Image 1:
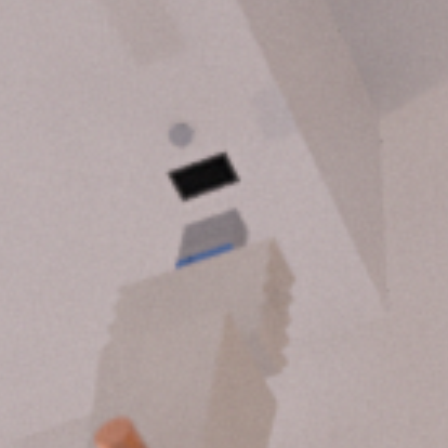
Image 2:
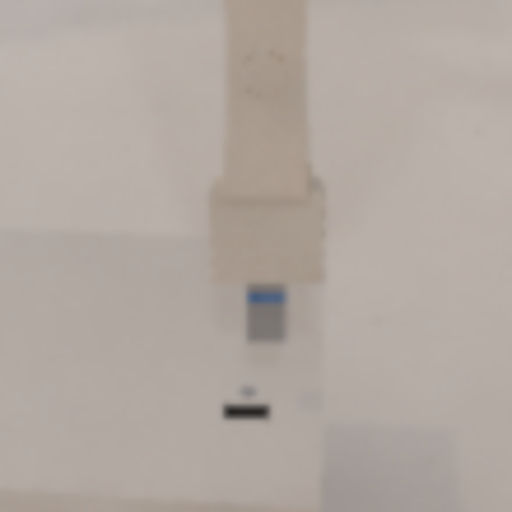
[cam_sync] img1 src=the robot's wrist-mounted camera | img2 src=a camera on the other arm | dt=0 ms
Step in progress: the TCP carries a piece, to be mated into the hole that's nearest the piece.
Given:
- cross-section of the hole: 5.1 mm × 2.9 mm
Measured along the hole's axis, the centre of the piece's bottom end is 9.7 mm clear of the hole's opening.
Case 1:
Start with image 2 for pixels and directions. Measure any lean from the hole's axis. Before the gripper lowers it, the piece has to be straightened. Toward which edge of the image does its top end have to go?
Right

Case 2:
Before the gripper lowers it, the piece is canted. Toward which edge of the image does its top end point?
Left

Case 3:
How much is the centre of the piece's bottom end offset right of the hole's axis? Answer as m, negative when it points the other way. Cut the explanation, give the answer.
0.002

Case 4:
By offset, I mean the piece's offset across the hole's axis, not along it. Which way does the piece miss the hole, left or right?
right
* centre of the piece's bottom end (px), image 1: [216, 227]
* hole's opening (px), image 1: [203, 176]
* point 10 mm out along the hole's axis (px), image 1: [194, 242]
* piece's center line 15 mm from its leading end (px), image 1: [195, 344]
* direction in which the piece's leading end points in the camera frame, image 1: [0.02, -0.52, 0.85]
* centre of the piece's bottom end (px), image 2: [266, 337]
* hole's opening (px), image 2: [246, 411]
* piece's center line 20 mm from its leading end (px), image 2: [267, 172]
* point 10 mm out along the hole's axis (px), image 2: [248, 336]
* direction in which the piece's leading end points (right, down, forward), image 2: [0.02, 0.89, 0.46]
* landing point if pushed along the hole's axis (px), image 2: [263, 410]
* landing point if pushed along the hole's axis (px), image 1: [224, 164]
